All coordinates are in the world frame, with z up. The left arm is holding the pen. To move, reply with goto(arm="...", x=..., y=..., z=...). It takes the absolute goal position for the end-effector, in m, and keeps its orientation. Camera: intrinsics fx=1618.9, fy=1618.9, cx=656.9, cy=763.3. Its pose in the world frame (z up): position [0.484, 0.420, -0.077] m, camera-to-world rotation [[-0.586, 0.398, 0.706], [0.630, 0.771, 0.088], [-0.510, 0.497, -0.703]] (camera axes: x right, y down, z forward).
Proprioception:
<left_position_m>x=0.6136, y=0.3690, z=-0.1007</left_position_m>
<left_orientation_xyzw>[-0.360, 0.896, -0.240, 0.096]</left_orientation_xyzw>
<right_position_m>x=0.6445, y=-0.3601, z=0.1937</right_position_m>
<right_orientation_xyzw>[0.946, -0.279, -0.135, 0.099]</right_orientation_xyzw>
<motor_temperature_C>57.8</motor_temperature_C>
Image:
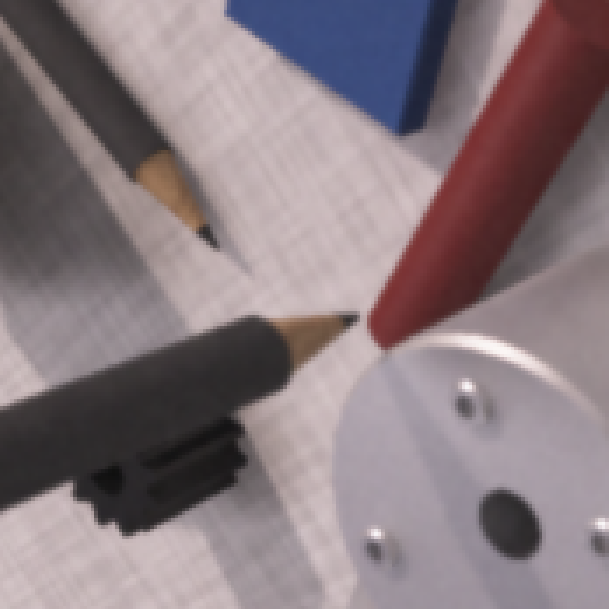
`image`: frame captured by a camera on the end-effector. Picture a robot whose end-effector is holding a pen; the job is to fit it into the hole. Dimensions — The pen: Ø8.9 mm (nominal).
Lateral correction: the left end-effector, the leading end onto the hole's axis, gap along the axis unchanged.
goto(arm="left", x=0.6161, y=0.3993, z=-0.1007)
